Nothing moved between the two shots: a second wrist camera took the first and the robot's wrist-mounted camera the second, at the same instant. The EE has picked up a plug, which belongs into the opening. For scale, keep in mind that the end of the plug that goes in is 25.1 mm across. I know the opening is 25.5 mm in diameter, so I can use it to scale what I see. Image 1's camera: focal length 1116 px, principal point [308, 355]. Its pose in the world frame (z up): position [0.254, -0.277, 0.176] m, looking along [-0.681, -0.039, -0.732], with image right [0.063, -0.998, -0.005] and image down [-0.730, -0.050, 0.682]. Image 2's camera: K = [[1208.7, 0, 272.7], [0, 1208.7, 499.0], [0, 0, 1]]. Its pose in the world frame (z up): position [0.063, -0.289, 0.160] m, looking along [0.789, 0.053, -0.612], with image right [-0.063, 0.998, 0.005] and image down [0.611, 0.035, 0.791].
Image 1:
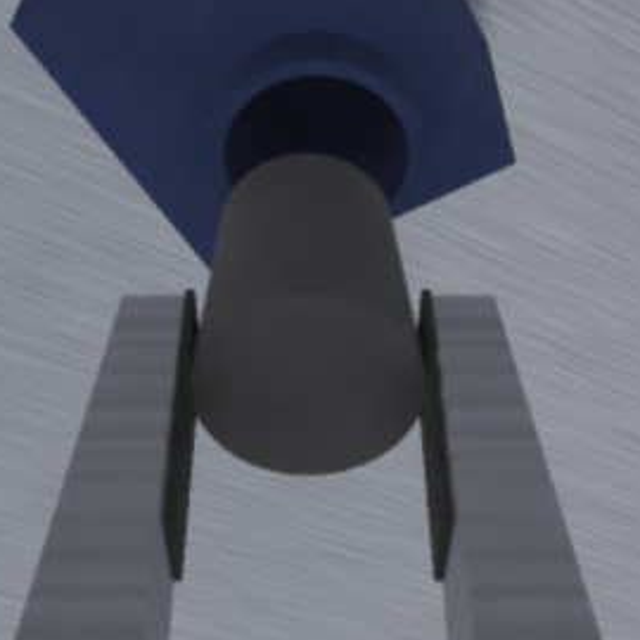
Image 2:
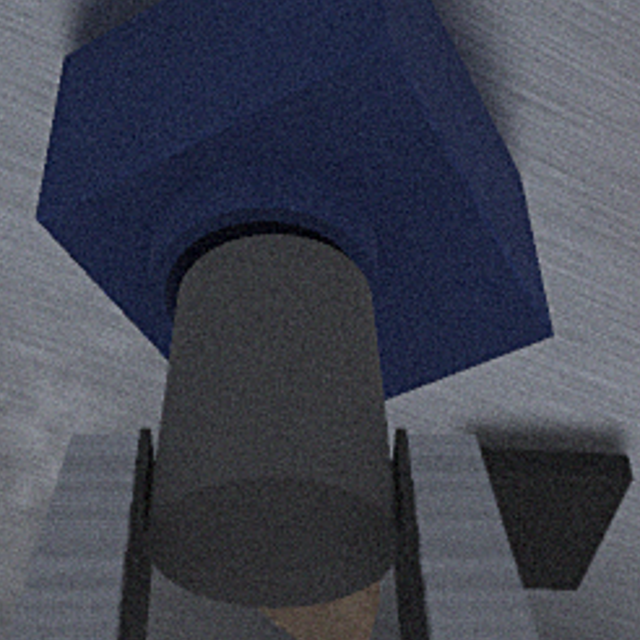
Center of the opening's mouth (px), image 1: [316, 158]
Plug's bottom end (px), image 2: [274, 304]
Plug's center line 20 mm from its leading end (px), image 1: [307, 316]

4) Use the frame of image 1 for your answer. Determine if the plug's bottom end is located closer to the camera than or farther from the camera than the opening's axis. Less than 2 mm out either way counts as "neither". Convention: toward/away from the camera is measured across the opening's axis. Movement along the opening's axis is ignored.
Farther
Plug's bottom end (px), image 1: [306, 229]
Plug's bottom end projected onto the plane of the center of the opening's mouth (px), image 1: [307, 197]
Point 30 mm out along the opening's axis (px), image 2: [264, 483]
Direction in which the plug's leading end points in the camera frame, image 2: [0.01, -0.84, 0.55]
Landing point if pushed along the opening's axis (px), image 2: [274, 262]

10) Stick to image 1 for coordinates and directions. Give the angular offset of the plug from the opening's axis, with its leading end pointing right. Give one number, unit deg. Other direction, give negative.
-1
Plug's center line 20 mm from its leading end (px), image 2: [273, 439]
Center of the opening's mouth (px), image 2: [264, 300]
